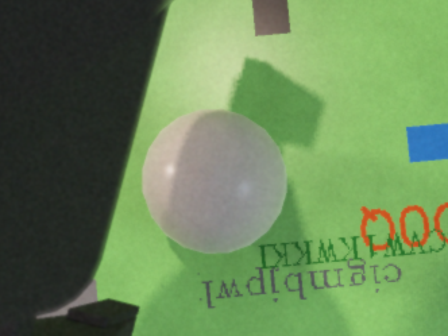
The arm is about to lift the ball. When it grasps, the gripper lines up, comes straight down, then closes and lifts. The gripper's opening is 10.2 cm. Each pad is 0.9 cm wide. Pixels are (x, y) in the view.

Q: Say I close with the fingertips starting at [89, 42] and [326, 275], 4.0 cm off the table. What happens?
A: It slips out of the fingers as they lift.
